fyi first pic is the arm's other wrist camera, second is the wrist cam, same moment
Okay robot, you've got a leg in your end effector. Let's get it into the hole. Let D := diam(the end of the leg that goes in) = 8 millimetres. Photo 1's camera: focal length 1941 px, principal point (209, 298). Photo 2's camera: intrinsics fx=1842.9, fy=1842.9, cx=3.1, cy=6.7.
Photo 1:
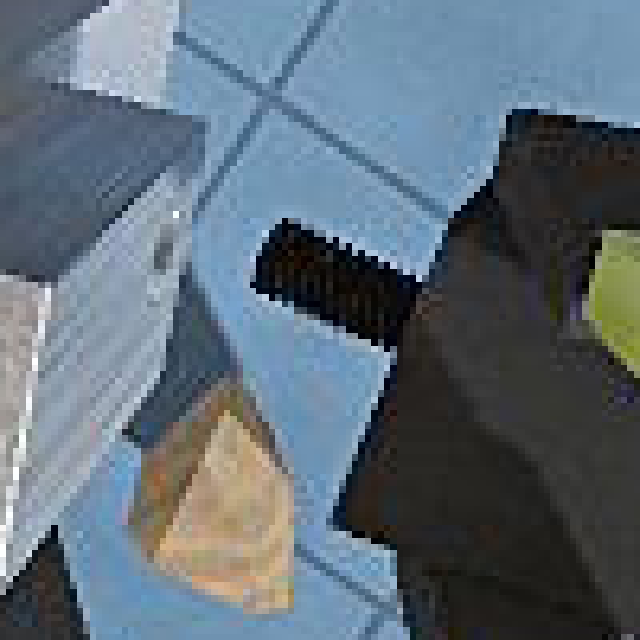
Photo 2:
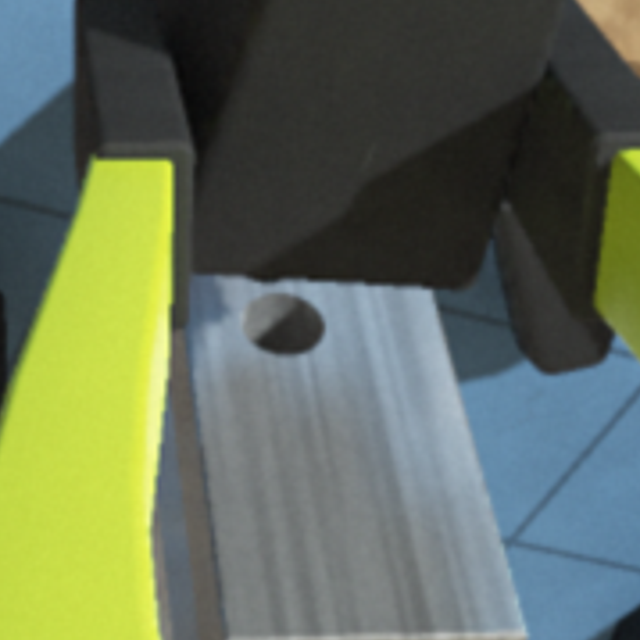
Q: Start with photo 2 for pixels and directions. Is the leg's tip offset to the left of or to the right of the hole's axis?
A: left

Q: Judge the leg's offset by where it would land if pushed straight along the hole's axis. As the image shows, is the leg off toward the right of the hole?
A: No

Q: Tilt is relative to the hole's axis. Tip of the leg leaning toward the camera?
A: No

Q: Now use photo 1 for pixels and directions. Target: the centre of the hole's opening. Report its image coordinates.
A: (161, 258)

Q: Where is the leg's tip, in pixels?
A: (268, 252)

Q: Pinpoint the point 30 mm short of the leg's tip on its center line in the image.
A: (566, 389)

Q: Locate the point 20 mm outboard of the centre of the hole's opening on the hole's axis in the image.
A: (367, 314)

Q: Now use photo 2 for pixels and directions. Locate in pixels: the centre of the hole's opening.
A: (282, 323)

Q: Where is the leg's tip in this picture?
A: (260, 255)

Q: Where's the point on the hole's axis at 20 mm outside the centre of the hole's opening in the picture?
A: (299, 189)

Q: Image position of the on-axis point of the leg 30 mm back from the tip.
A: (331, 61)

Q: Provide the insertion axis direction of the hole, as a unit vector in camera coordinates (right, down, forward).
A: [0.01, 0.79, 0.62]

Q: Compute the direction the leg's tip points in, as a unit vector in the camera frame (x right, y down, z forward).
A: [-0.12, 0.70, 0.70]

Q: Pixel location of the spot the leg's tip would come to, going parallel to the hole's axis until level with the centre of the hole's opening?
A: (253, 318)

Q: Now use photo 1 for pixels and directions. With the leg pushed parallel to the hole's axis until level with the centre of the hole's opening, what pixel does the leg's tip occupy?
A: (169, 226)
